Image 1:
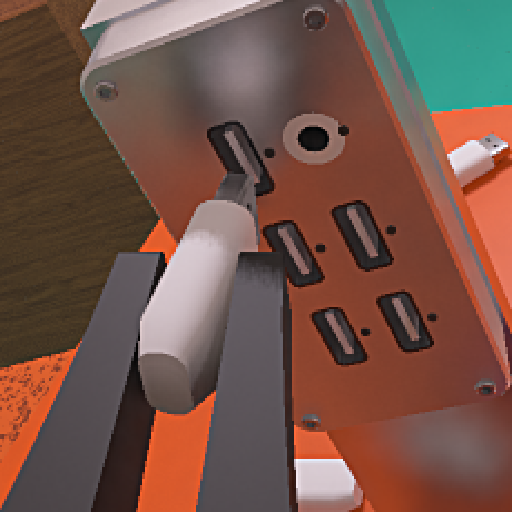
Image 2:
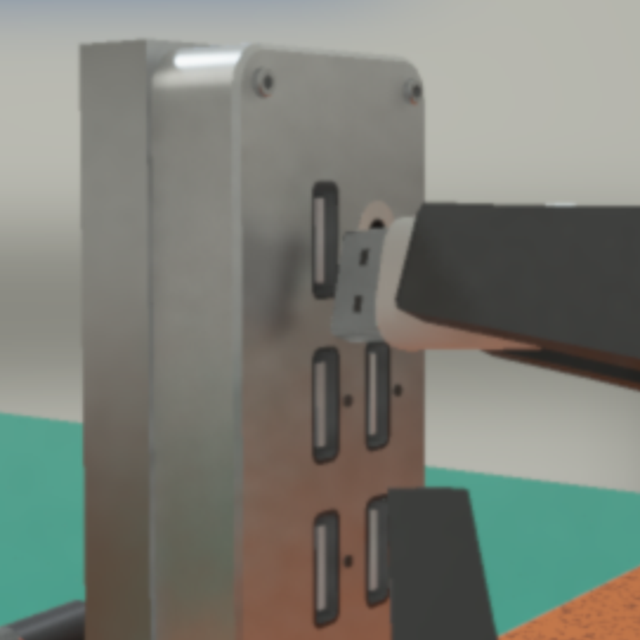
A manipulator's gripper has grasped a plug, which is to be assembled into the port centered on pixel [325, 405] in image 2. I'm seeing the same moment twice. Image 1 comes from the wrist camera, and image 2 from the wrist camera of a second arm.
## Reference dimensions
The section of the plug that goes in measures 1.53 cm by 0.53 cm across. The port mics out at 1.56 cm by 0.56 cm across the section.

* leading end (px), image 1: [243, 207]
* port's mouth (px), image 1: [293, 254]
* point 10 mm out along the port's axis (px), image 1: [289, 291]
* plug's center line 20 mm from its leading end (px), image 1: [211, 281]
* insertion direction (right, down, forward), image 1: [0.12, -0.55, 0.82]
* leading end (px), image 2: [347, 286]
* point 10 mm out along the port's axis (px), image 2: [385, 411]
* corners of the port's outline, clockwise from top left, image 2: [314, 353], [336, 350], [336, 455], [315, 461]
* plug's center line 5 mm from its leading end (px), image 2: [375, 285]
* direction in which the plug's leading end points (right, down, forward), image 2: [-0.66, 0.06, 0.74]
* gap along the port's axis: 5.1 mm
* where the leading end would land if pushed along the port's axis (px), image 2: [317, 285]
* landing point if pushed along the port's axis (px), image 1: [246, 189]
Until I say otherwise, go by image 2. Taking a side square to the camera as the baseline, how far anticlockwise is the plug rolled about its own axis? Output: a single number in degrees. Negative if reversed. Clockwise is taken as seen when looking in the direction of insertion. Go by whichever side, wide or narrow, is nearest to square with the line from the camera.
-17
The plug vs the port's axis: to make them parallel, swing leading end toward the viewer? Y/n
yes
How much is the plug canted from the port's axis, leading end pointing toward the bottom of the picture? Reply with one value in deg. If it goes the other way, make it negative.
+4
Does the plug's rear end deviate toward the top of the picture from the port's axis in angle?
yes
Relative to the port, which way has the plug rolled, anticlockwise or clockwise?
clockwise
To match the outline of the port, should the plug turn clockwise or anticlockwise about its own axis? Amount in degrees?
anticlockwise, 18 deg
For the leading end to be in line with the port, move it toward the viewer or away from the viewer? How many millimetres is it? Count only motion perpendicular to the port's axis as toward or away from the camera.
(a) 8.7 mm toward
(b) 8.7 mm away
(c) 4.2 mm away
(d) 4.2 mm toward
c
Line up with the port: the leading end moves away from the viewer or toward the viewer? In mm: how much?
away, 4.2 mm
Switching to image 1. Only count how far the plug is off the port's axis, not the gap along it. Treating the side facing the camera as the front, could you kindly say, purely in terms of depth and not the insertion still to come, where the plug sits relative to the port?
In front of it
